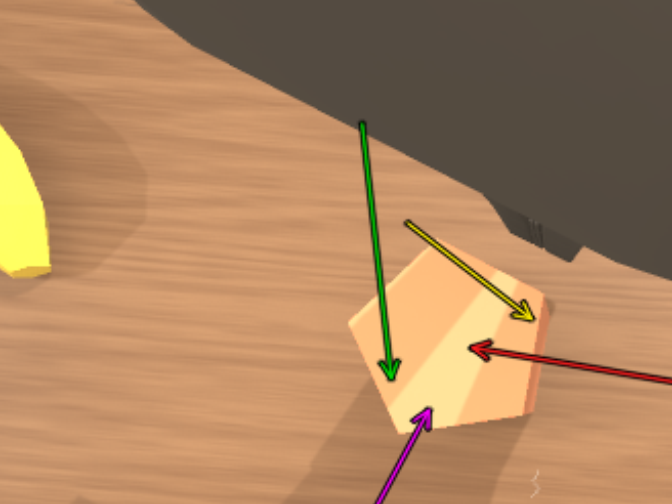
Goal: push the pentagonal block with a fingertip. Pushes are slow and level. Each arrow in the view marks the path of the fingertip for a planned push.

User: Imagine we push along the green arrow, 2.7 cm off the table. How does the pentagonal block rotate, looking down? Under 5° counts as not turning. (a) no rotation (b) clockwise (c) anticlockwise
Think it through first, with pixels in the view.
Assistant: The push goes from (362, 123) to (391, 378).
In the view, it goes mostly down.
The center of mass is at (465, 346). Projected to the push's height, it's at (461, 345).
The push's line passes left of the center of mass.
Pushing down, left of the center of mass, turns it counterclockwise.
Answer: c
